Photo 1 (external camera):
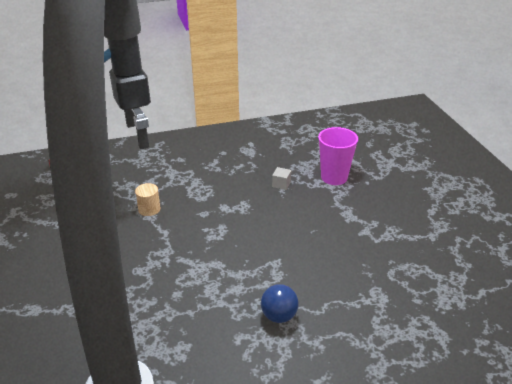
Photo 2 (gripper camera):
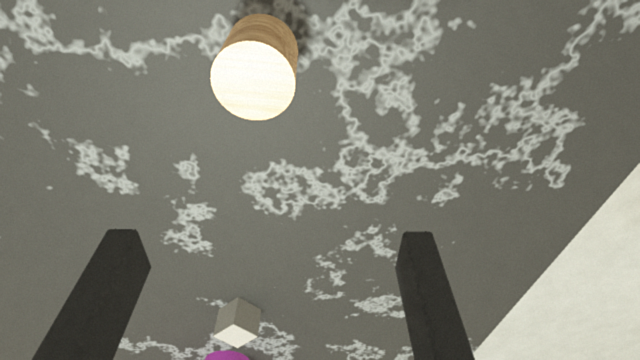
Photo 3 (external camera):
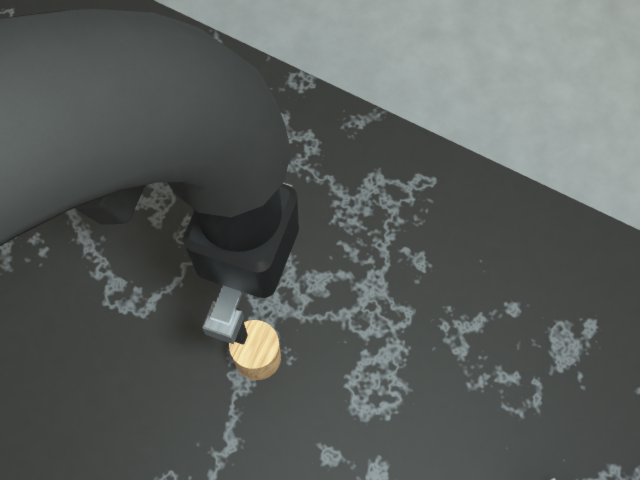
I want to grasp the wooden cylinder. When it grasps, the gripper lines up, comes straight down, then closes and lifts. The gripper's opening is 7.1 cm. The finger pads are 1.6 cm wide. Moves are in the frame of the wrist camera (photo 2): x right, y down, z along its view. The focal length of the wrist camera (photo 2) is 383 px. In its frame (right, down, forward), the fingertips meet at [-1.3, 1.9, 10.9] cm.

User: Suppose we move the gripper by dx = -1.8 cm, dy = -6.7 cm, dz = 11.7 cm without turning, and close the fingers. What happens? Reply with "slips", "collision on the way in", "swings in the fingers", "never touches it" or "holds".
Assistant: slips

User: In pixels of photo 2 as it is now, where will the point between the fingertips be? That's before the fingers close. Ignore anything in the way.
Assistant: [266, 97]

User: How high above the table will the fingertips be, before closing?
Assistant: 1.6 cm

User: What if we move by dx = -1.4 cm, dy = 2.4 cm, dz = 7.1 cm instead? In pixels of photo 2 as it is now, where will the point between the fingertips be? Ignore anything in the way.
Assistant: [262, 270]

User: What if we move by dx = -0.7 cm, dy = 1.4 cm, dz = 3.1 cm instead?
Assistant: [263, 271]
